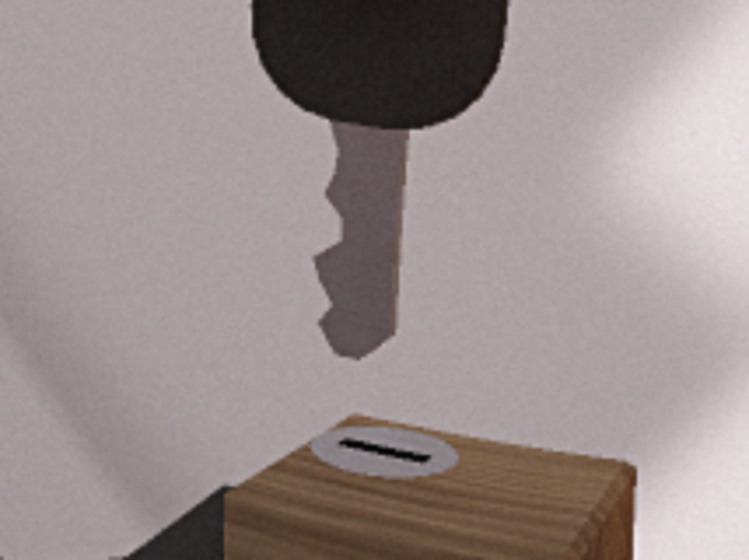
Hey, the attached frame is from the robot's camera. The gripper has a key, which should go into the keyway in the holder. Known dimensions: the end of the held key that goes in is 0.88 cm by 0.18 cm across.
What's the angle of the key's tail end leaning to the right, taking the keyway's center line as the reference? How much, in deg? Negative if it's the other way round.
1

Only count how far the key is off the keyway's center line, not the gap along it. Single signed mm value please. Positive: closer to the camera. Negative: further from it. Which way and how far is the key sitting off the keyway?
-1.7

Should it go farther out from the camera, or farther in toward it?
Farther in toward the camera, 1.7 mm.

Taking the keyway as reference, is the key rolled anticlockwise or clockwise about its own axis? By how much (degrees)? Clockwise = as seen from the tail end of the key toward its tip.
0 degrees

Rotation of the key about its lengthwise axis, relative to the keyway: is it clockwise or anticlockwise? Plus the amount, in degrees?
0 degrees

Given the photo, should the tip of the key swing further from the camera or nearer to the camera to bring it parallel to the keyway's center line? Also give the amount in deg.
0 degrees

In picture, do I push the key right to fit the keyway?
Yes

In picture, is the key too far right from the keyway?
No
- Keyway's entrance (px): (384, 451)
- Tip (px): (350, 355)
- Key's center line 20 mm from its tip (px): (361, 163)
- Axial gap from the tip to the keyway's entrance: 9.6 mm
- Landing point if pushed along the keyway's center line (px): (348, 442)
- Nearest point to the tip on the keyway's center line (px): (386, 363)
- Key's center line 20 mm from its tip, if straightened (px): (360, 163)
